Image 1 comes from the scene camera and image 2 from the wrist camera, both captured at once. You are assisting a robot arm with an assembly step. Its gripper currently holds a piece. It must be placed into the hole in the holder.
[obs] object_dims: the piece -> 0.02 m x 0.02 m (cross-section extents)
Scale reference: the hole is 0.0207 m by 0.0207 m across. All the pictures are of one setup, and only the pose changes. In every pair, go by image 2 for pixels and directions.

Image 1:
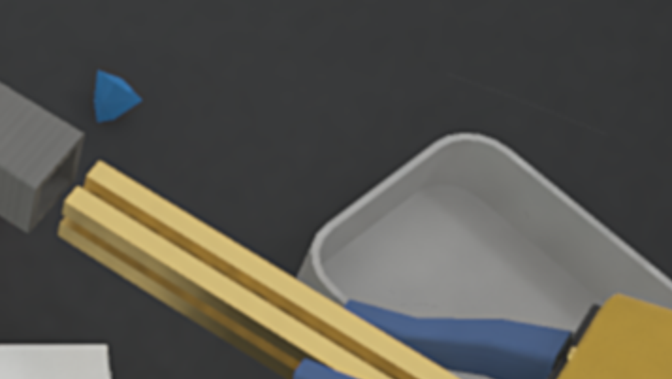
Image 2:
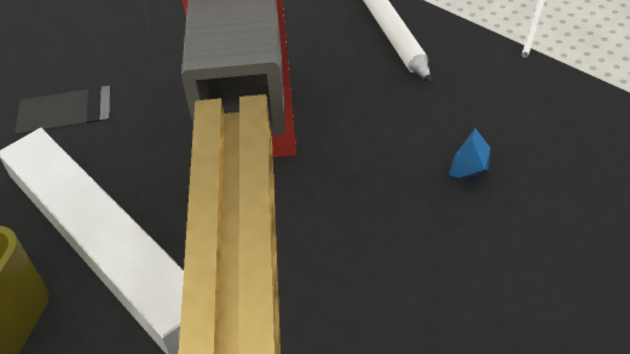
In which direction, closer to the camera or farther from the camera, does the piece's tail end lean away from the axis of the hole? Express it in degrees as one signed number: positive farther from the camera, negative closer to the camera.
0
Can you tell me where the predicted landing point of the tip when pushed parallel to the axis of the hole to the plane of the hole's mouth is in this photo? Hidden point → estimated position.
(235, 103)

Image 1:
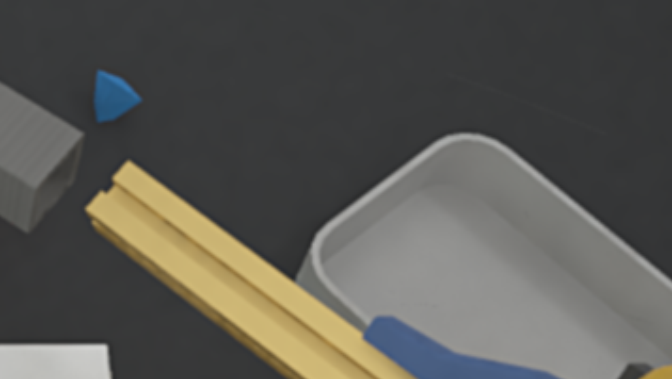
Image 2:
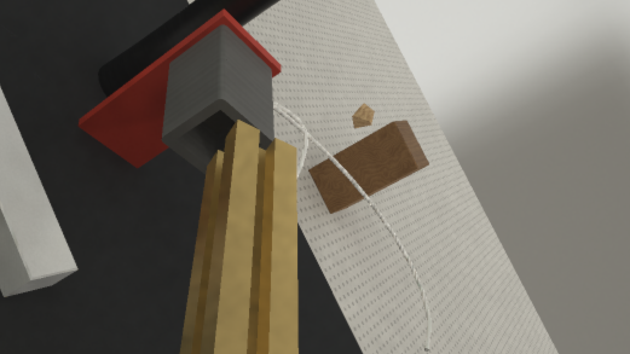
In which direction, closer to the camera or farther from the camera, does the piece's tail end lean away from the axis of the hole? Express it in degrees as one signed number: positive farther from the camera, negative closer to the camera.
-8
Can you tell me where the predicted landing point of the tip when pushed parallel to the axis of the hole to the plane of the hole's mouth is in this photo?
(250, 110)

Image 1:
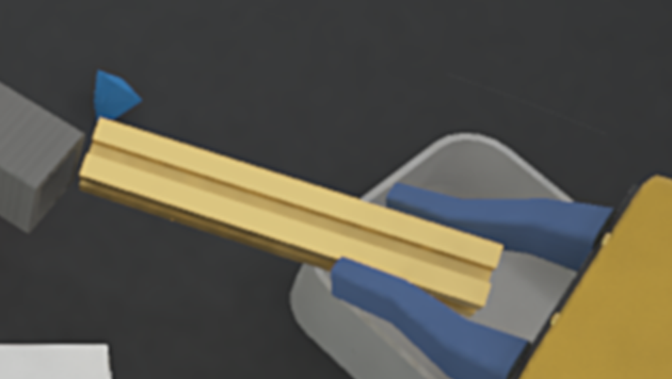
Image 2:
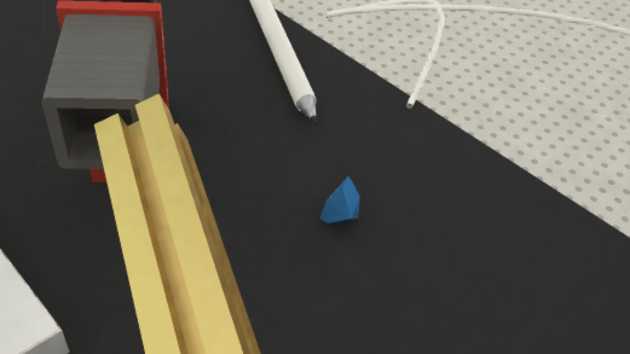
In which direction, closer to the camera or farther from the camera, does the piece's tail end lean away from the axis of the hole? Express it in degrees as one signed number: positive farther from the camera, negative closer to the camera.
-4
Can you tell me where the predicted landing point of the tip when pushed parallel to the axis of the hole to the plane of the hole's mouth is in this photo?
(143, 123)

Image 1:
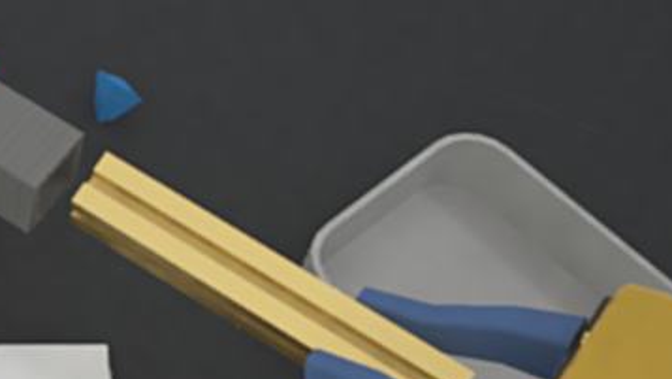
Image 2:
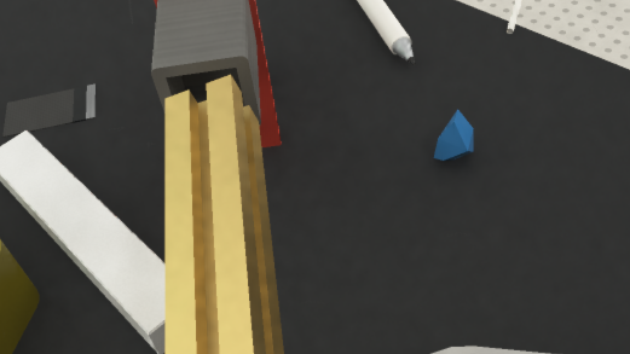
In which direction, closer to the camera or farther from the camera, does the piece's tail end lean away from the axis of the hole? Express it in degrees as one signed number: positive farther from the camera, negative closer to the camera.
2
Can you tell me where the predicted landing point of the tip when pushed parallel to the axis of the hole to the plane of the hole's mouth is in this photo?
(213, 86)
